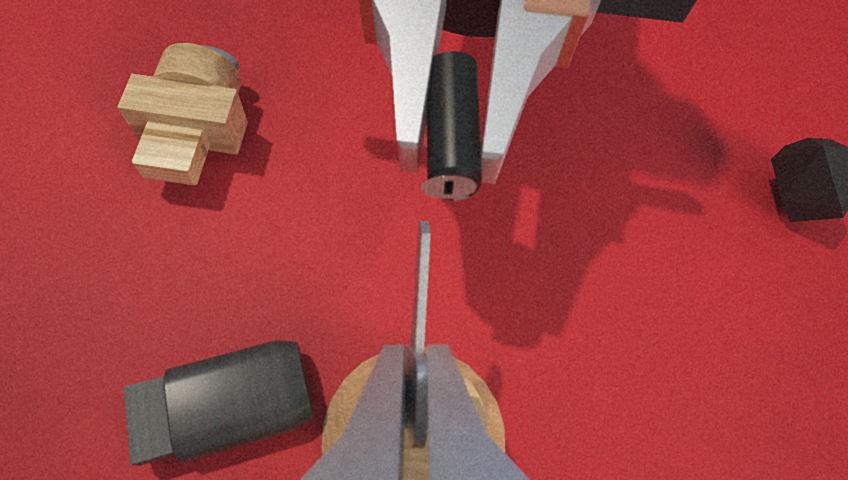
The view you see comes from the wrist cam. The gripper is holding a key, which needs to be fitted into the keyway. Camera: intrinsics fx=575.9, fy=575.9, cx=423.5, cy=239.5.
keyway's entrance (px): (448, 187)
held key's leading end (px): (423, 221)
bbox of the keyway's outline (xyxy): [443, 180, 454, 194]
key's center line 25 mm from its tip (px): (417, 320)
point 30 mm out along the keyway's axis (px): (451, 302)
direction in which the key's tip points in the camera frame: [0.06, -1.00, -0.01]
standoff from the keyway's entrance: 9.3 mm
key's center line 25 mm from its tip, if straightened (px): (424, 320)
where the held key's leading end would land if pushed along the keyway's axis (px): (423, 186)

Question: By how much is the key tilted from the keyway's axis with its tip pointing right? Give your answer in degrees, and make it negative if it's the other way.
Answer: 4

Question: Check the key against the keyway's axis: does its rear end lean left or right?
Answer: left

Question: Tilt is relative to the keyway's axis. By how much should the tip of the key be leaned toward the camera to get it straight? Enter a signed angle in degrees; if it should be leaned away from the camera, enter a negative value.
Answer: -19°

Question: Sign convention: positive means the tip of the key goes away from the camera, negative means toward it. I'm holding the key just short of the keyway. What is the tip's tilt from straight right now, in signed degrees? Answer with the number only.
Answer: -19

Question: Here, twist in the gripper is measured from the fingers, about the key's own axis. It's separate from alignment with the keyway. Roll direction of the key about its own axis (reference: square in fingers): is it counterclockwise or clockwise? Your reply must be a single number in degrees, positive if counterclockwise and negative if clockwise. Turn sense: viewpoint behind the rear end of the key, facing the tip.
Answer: -11

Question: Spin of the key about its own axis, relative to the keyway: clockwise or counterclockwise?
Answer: clockwise

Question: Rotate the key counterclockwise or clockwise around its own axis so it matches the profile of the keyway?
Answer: counterclockwise
